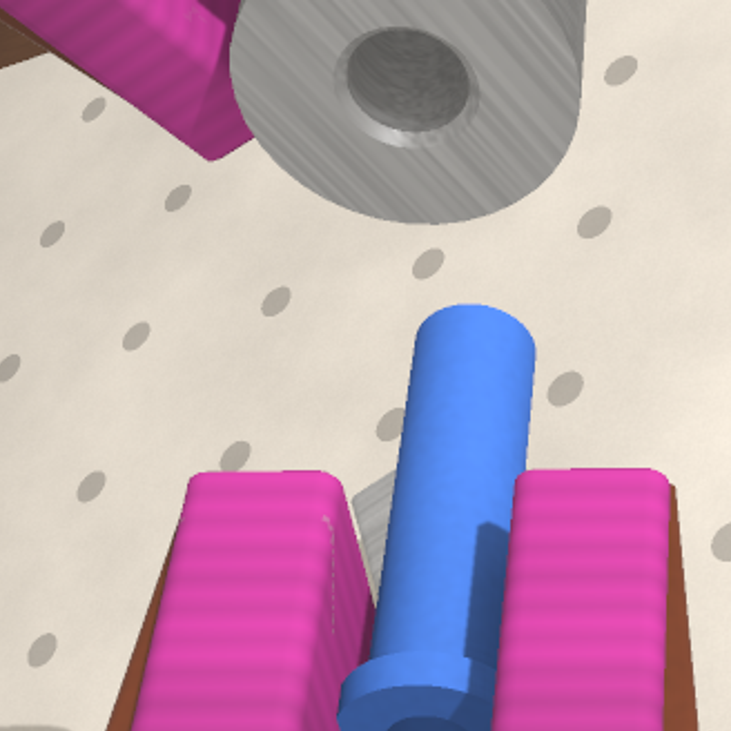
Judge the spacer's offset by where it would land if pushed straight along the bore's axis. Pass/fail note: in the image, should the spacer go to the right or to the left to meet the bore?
To the left
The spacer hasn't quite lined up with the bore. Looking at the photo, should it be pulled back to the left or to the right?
It should be pulled back to the left.
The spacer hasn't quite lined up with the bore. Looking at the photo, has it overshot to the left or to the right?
It has overshot to the right.
